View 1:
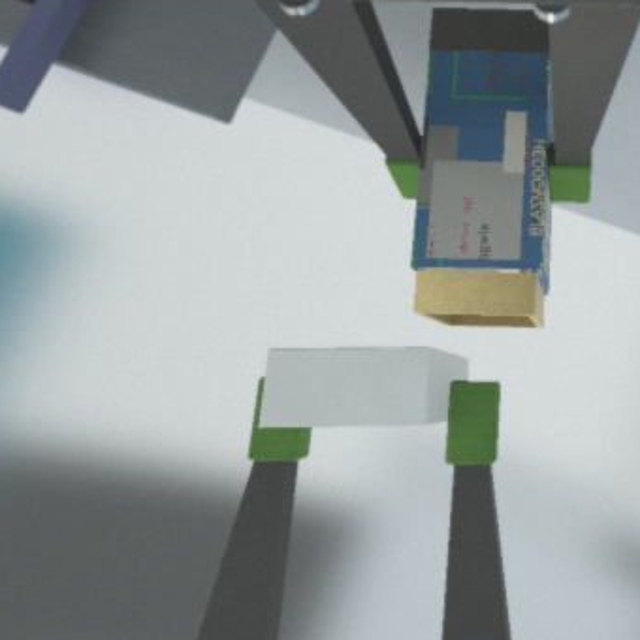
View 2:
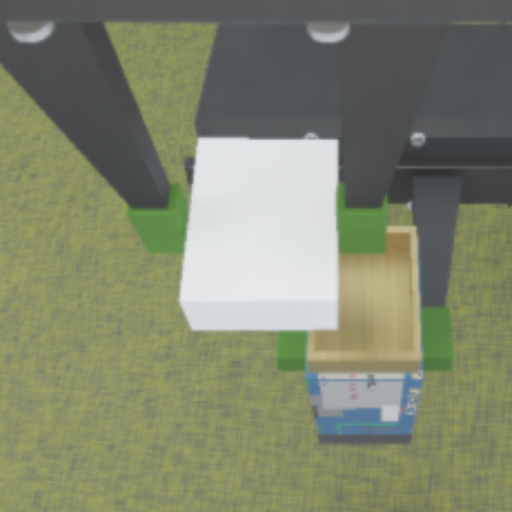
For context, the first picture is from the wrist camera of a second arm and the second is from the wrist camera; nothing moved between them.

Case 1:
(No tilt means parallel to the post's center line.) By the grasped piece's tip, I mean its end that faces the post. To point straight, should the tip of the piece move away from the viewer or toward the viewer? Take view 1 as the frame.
toward

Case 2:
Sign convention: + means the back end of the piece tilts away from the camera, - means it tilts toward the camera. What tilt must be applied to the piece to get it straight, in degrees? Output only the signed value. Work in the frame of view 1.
+2

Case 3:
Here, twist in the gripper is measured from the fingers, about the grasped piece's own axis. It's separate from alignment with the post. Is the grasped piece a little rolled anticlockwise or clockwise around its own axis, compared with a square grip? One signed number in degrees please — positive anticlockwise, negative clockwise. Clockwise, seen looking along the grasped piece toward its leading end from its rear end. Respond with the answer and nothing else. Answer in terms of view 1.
1

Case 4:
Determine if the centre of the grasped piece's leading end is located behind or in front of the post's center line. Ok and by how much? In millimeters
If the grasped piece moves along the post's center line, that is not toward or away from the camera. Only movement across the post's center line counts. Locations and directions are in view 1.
in front, 1 mm

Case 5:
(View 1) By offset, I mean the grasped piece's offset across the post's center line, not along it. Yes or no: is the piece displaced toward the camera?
Yes

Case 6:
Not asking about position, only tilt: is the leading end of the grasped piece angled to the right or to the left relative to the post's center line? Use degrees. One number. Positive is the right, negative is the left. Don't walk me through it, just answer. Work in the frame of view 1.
-1

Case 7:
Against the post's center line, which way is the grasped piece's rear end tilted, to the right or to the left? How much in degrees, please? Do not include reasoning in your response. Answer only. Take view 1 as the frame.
right, 1 deg
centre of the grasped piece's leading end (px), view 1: [383, 354]
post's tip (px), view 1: [485, 321]
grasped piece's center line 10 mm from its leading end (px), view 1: [379, 401]
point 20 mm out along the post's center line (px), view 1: [480, 410]
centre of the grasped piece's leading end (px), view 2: [269, 249]
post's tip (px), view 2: [364, 289]
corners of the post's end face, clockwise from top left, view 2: [312, 225], [416, 225], [421, 360], [307, 360]
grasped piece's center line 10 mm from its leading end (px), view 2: [265, 225]
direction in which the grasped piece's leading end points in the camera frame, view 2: [-0.04, 0.48, 0.87]
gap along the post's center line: 8 mm
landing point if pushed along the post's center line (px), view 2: [273, 266]
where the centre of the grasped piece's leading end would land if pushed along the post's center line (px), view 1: [386, 316]
